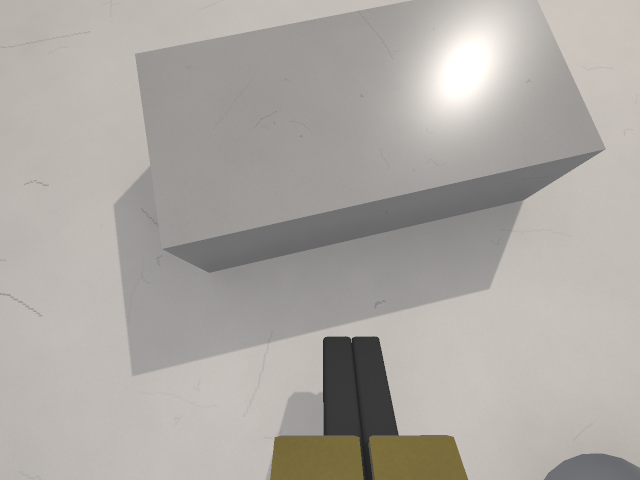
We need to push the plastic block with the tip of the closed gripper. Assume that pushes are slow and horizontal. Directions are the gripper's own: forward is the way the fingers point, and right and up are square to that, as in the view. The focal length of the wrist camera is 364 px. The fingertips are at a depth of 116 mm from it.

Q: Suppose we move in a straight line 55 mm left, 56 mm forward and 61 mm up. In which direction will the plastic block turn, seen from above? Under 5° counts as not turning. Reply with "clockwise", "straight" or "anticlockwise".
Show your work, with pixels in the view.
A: The push goes from (349, 355) to (197, 122).
In the view, it goes mostly up.
The center of mass is at (355, 136). Projected to the push's height, it's at (354, 143).
The push's line passes left of the center of mass.
Pushing up, left of the center of mass, turns it clockwise.
Answer: clockwise

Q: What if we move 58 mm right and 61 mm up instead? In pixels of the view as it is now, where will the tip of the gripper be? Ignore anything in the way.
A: (604, 169)

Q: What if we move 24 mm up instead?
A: (353, 294)
